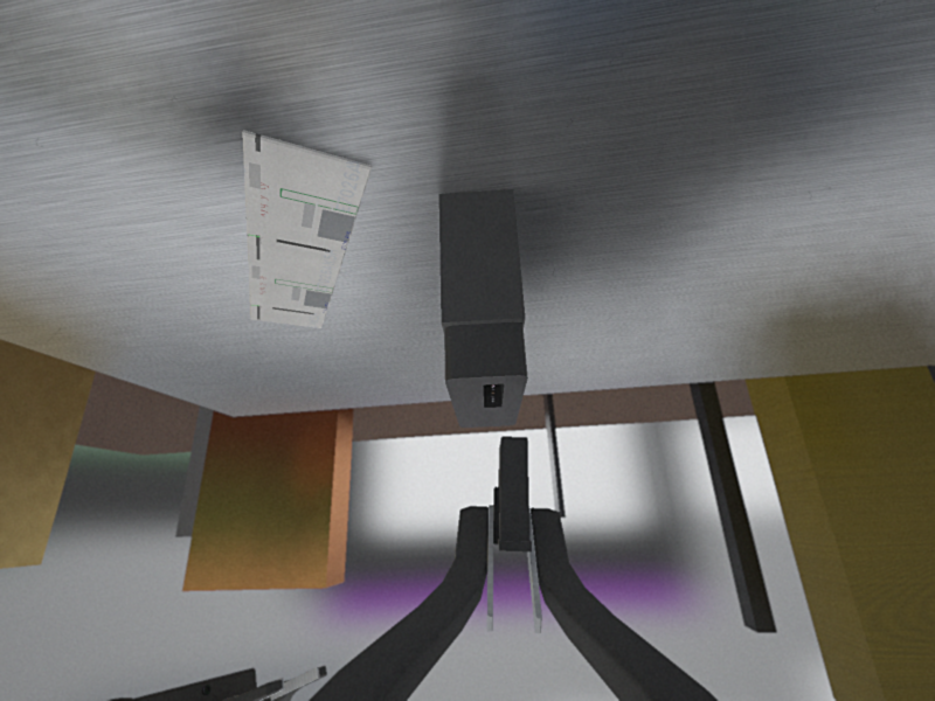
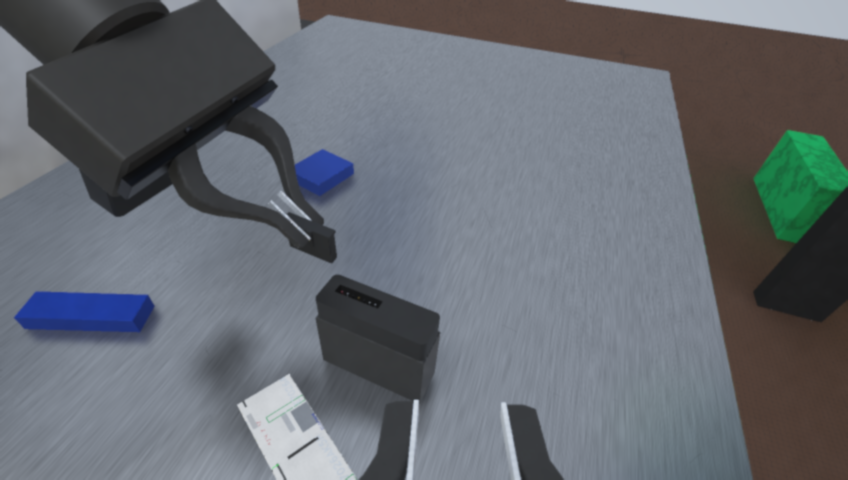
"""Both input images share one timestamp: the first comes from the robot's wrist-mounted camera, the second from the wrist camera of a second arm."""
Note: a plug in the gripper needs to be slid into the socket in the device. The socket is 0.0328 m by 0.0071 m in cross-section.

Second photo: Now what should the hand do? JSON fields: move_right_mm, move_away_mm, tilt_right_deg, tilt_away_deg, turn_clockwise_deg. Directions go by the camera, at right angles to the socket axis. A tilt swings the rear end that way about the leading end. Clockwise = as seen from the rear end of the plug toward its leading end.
{"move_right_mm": 25.3, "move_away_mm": -23.7, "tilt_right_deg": 0, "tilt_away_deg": 5, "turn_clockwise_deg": 0}
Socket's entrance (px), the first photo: (493, 397)
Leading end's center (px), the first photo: (511, 443)
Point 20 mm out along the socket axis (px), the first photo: (496, 452)
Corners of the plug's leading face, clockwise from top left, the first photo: (500, 435), (528, 436), (519, 450), (498, 449)
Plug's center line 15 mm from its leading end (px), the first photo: (511, 501)
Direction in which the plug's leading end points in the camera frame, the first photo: [0.03, -0.95, 0.32]
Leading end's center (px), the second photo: (313, 251)
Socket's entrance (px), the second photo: (358, 296)
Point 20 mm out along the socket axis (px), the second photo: (357, 275)
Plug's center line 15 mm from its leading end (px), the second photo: (310, 236)
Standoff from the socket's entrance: 22.6 mm
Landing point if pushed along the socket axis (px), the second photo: (317, 275)
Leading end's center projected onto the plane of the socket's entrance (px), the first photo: (505, 366)
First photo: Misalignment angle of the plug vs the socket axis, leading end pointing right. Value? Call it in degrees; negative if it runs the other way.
+4
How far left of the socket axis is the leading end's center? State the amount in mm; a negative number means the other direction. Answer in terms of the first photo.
-4.7
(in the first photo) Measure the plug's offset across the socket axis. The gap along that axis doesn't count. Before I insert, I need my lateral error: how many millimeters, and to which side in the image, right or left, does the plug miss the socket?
4.7 mm, right
